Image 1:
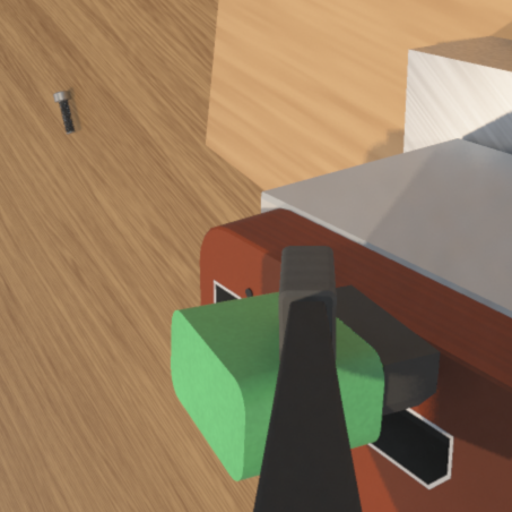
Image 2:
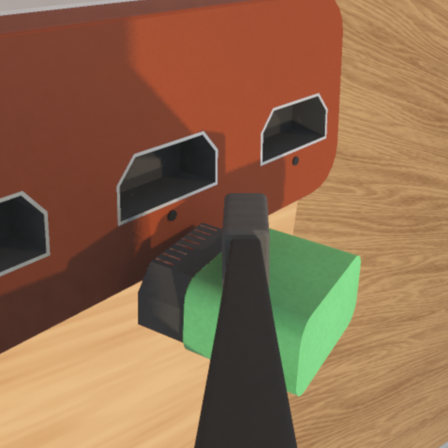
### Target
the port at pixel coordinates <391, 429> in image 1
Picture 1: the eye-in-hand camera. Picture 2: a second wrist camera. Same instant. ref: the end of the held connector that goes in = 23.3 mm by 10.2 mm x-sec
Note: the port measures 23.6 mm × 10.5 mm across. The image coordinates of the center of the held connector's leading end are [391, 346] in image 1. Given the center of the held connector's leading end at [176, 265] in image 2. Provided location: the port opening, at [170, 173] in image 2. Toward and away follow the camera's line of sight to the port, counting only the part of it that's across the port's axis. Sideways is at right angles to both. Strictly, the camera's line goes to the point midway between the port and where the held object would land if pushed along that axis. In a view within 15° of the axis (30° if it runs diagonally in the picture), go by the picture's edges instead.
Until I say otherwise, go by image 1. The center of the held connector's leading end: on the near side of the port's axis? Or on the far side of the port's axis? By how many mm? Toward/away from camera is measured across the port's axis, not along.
Near side, 12.7 mm
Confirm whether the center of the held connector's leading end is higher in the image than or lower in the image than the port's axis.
Higher
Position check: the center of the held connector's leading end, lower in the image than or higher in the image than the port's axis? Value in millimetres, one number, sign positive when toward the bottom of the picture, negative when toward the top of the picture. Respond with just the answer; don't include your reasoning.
-10.7
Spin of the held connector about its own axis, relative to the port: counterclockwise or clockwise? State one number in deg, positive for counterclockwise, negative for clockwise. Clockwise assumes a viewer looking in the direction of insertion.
1
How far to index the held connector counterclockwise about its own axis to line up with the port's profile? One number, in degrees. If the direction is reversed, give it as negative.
-1
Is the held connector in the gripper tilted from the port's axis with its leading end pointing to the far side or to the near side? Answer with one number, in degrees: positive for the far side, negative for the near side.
-6
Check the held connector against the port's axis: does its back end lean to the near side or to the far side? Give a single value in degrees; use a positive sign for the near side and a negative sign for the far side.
-6
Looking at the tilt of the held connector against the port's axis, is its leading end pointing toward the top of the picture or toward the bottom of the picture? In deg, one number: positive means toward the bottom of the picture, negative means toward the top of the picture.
10
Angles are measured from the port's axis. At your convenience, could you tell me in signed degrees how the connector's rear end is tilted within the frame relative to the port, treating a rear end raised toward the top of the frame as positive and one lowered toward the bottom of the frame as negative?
+10°
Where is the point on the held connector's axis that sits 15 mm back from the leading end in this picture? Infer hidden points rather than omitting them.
[302, 366]
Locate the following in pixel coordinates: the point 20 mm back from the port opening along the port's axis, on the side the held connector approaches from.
[292, 484]
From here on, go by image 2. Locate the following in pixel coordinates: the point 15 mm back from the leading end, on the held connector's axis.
[249, 292]
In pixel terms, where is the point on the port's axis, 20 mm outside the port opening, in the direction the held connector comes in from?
[258, 203]
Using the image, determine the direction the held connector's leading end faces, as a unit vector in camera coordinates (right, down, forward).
[-0.88, -0.19, 0.44]
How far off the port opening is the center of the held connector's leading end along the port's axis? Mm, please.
2.7 mm
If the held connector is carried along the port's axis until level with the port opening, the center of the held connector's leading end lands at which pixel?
[165, 260]
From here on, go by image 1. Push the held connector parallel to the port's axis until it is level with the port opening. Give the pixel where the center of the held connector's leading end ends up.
[403, 340]
